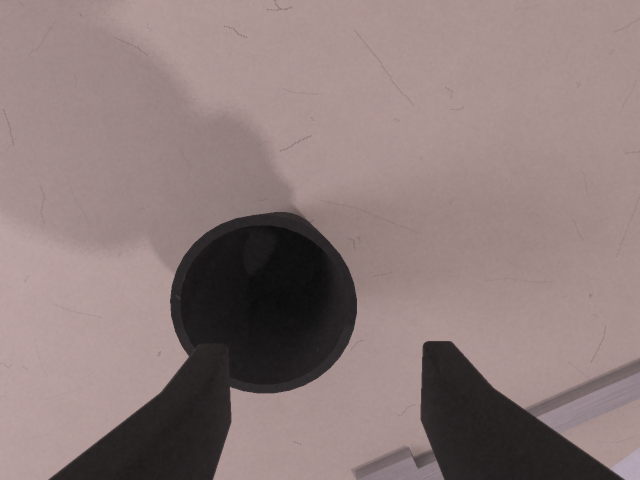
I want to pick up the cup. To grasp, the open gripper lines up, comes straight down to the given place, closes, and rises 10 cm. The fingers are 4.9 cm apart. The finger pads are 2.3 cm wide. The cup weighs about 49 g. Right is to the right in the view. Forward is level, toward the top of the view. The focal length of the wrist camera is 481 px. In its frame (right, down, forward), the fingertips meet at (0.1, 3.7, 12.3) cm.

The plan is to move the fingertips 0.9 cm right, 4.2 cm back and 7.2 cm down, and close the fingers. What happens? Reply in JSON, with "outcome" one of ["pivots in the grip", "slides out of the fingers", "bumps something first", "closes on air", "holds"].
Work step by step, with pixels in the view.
Open fingertips: (285, 396) and (402, 394)
Their height above the table: 5.8 cm
Way in: clear.
Between the pads: nothing. They close 0.5 cm to the side of it.
Answer: {"outcome": "closes on air"}
